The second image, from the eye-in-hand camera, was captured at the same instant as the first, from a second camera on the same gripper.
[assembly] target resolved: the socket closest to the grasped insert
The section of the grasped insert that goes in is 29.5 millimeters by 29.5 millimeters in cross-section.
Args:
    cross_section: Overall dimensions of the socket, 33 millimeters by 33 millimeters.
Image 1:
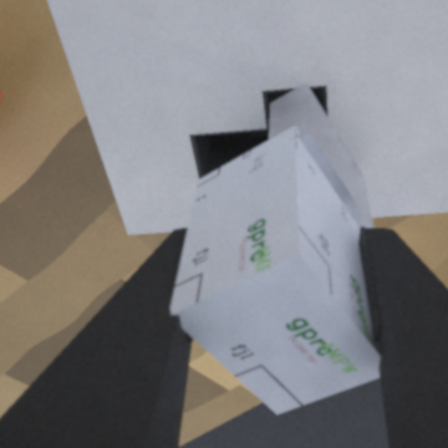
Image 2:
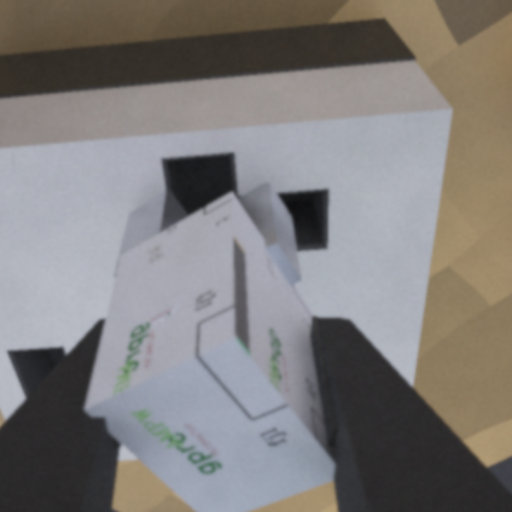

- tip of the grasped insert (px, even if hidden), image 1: (285, 155)
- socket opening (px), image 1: (261, 155)
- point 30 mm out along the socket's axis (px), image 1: (257, 226)
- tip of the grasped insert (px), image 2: (222, 228)
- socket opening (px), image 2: (250, 226)
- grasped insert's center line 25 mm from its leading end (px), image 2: (222, 293)
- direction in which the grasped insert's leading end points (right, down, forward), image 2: [0.00, -0.64, 0.77]
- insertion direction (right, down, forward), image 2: [0.00, -0.64, 0.77]
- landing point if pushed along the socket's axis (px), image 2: (222, 227)
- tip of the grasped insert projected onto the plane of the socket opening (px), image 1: (285, 154)
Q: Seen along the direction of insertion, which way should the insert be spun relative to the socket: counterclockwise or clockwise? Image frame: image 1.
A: It should be spun clockwise.
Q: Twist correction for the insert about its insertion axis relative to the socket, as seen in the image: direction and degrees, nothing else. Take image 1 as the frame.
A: clockwise 27°
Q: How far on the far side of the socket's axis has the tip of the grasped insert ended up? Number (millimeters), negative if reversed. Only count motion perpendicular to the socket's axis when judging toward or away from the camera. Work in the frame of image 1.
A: -0.6
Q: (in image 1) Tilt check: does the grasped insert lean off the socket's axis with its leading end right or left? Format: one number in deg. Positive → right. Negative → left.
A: 0
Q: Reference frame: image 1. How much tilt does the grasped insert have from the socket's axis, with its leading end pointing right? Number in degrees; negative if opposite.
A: 0
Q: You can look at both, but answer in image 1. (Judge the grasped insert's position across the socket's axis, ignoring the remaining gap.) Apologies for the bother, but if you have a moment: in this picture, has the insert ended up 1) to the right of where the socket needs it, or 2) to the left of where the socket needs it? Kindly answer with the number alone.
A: 1
